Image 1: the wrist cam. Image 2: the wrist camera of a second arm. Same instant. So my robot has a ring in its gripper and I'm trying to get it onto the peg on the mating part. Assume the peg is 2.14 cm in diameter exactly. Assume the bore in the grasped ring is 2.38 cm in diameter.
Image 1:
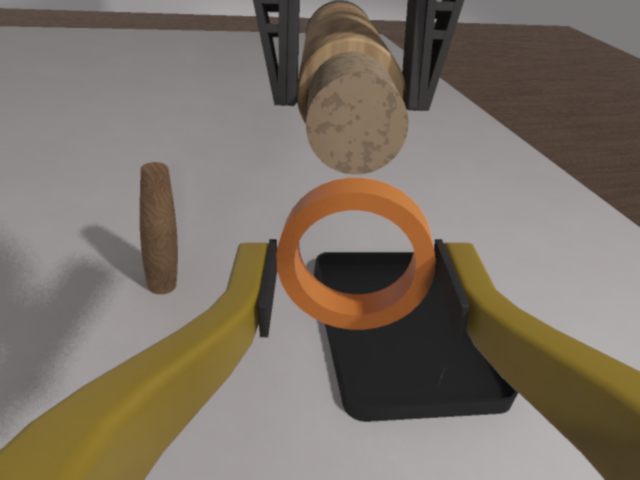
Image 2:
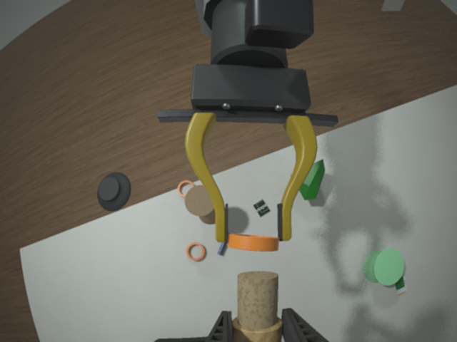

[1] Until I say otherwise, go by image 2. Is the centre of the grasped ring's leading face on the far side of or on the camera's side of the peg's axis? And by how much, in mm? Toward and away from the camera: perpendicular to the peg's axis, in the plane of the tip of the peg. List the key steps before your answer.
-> Image 2: leading end at (252, 248), peg at (258, 275)
Image 1: leading end at (356, 246), peg at (357, 126)
Let g be the gap along the axis, d the offset away from image 2's camera, and s the offset to the right in image 2
s ≈ -3.0 mm
In image 2 it looks 16.5 mm out along the axis: 0.98 g + 0.22 d = 16.5
In image 1 it looks 23.9 mm out along the axis: 0.29 g + 0.89 d - 0.35 s = 23.9
Solving: g = 11.9 mm, d = 21.8 mm
Answer: far side, 21.8 mm
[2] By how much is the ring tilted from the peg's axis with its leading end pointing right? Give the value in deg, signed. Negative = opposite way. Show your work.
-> Leading end at (252, 248)
10 mm back along its center line: (254, 232)
If it were straight, that would be at (252, 232)
The difference has a component of 1.5 px right
At about 1.64 px/mm, that's 1.5 / 1.64 = 0.9 mm
Its tail end leans asin(0.9 / 10) = 5° that way, so its leading end points left
Answer: -5
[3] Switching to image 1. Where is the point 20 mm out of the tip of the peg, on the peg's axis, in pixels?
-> (363, 159)
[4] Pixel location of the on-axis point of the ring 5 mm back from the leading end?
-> (355, 258)
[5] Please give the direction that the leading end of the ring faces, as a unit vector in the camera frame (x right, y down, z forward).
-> [0.09, -0.47, 0.88]
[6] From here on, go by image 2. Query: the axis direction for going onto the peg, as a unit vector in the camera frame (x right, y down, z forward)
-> [0.00, 0.98, -0.20]
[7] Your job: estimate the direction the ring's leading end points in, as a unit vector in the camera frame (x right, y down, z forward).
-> [-0.09, 0.97, -0.21]
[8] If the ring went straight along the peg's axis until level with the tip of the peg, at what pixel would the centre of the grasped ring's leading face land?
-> (252, 267)
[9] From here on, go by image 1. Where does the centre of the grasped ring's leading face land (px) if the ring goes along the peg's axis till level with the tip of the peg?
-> (353, 221)
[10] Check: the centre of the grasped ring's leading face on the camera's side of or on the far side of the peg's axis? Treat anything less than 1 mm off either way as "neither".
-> far side
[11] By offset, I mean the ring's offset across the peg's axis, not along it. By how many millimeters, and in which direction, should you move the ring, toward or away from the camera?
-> 21.6 mm toward the camera
